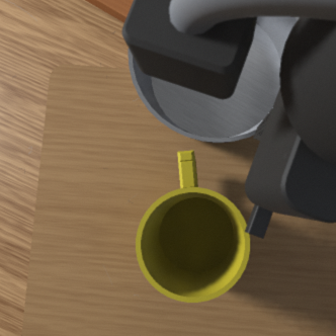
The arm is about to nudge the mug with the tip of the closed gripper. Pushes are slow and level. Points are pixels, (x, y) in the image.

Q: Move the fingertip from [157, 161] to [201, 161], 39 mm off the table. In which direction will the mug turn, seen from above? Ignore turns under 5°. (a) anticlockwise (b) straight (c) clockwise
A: c
